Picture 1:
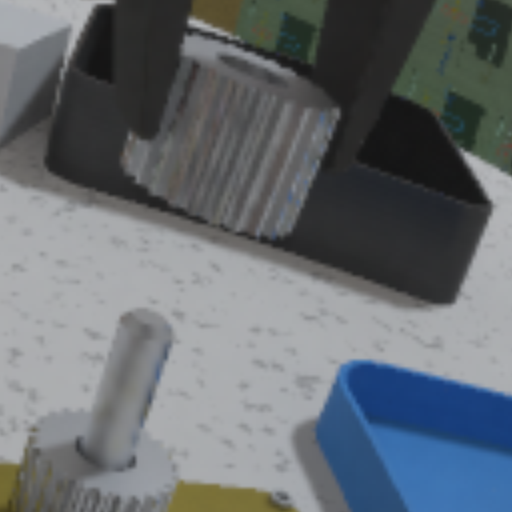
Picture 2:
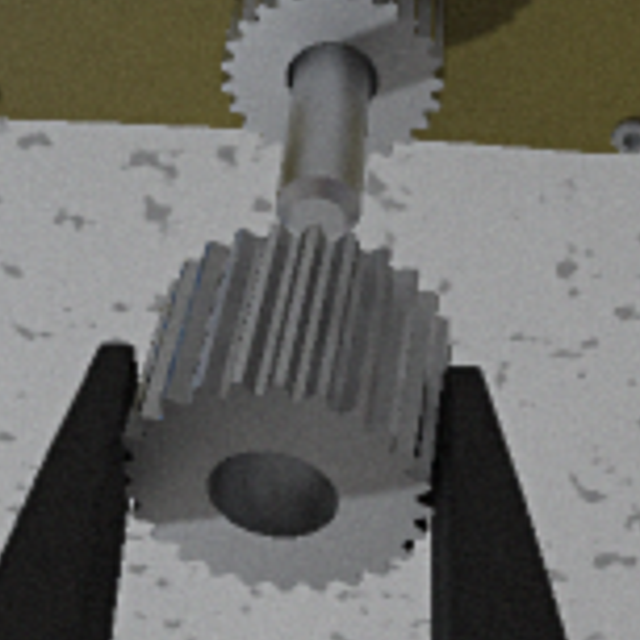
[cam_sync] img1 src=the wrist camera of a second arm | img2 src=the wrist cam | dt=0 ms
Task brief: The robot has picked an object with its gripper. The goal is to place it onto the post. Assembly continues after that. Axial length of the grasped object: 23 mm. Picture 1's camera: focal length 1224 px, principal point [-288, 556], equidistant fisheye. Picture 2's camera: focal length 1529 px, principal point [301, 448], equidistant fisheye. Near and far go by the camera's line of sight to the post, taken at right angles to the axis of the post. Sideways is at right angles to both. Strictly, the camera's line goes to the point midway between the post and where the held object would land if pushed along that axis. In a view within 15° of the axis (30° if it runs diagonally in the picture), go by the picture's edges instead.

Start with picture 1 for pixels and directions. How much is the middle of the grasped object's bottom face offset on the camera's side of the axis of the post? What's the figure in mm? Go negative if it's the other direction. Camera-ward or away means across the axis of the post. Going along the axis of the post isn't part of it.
+7.7
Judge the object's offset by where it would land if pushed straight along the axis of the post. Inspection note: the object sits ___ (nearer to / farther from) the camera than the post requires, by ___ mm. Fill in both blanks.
Nearer to, 7.7 mm
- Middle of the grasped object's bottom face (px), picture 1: [207, 192]
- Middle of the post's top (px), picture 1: [150, 317]
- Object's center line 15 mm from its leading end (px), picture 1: [237, 113]
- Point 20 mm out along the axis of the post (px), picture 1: [180, 221]
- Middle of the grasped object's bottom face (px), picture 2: [306, 335]
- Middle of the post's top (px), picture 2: [317, 219]
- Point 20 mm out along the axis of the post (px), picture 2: [305, 329]
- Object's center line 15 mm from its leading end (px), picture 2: [285, 435]
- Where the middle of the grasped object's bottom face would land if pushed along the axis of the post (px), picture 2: [324, 168]
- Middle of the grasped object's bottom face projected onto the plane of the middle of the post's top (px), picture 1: [160, 339]
